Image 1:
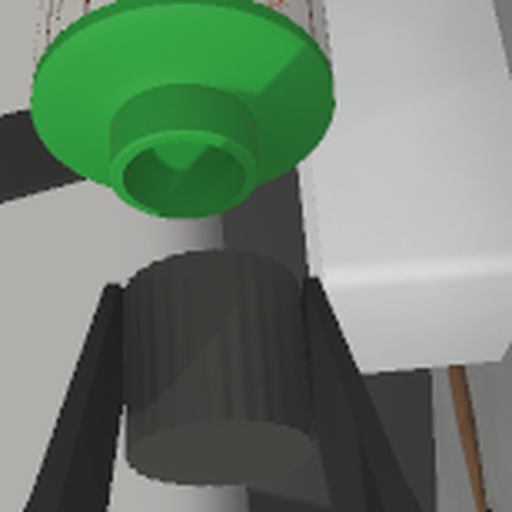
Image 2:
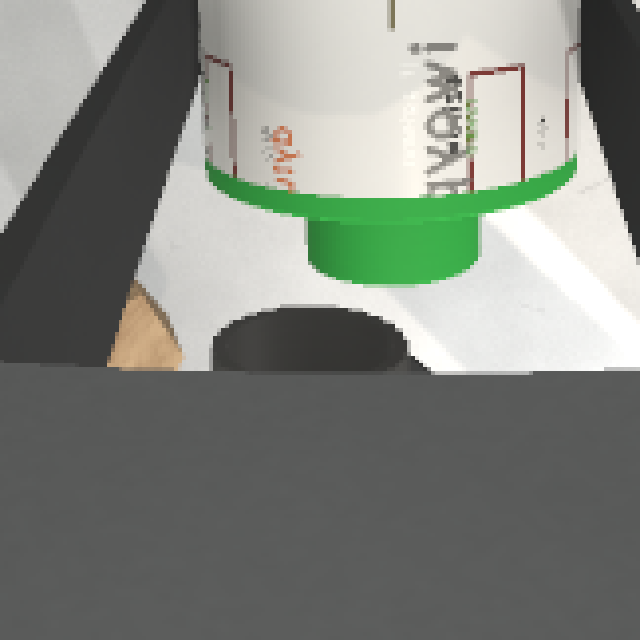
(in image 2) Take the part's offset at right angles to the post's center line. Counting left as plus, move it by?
-12.6 mm

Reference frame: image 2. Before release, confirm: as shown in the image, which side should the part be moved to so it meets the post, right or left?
Right

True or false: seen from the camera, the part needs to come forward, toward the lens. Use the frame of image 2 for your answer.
True
